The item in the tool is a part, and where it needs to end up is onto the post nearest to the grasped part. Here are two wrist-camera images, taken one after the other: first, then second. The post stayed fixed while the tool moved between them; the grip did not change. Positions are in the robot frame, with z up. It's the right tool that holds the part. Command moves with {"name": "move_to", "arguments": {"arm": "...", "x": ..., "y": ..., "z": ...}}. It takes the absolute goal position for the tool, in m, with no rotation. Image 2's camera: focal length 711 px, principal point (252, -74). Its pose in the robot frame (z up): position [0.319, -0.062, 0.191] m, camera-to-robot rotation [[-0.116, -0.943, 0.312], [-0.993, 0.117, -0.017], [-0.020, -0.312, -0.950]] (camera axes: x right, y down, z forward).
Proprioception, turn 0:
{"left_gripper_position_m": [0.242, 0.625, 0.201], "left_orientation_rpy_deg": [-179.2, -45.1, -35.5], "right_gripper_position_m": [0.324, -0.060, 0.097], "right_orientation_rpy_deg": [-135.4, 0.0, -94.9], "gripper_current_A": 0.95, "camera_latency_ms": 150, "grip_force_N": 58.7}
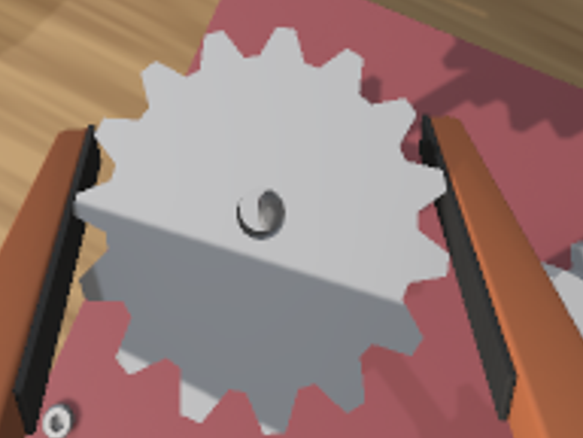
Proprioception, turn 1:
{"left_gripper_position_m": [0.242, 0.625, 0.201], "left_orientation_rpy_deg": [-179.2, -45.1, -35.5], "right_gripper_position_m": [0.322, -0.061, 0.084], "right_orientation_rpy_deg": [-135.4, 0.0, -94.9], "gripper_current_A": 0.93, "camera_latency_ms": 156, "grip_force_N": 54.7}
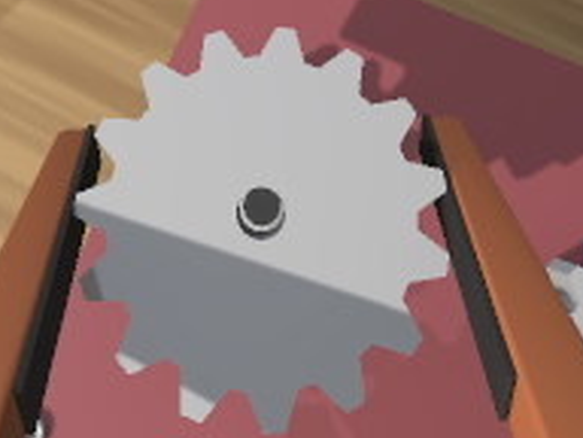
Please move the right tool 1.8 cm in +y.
{"name": "move_to", "arguments": {"arm": "right", "x": 0.322, "y": -0.043, "z": 0.084}}
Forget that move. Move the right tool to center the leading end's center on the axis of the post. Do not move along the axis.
{"name": "move_to", "arguments": {"arm": "right", "x": 0.322, "y": -0.061, "z": 0.084}}
